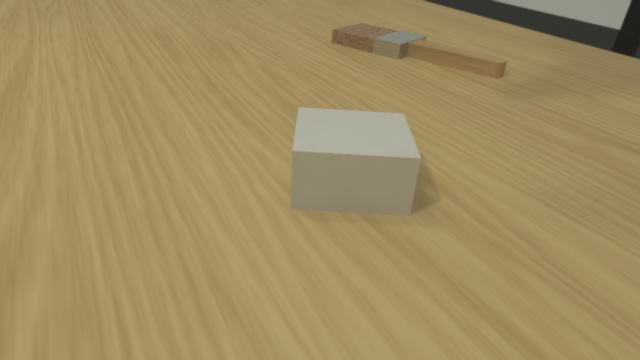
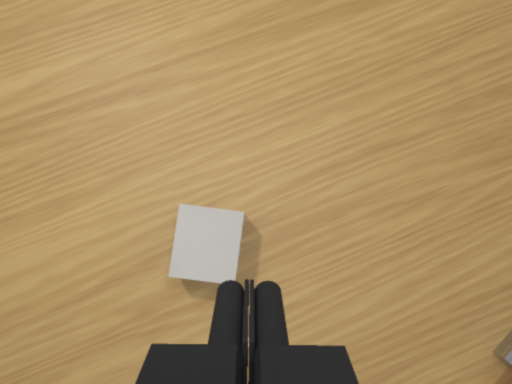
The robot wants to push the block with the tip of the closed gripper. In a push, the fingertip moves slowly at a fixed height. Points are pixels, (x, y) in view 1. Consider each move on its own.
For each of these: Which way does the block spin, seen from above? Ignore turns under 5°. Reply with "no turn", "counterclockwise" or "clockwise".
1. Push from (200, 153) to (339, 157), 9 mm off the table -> clockwise
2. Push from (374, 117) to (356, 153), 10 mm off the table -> no turn
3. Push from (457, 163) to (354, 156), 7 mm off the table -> counterclockwise
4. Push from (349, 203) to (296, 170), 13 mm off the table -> clockwise
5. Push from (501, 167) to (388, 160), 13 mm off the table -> no turn
